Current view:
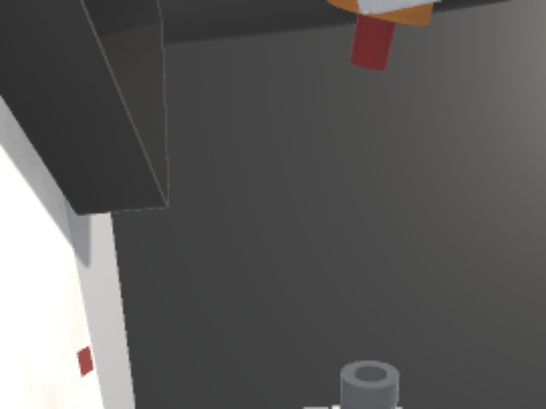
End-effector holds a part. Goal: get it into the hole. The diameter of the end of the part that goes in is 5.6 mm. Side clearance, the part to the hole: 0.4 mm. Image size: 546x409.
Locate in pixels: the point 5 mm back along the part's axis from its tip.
(375, 26)
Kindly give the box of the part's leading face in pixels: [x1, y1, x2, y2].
[349, 60, 386, 70]
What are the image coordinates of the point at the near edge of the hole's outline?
(369, 382)
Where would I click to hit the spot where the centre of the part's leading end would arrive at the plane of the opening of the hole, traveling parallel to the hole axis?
(355, 369)
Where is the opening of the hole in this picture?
(370, 373)
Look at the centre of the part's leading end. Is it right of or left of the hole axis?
Left
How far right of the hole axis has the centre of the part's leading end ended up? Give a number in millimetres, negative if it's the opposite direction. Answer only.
-3
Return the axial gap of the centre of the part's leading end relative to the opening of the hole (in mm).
50 mm
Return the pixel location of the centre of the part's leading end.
(367, 65)
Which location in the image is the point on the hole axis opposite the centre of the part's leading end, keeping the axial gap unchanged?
(386, 67)
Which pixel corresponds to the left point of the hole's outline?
(353, 373)
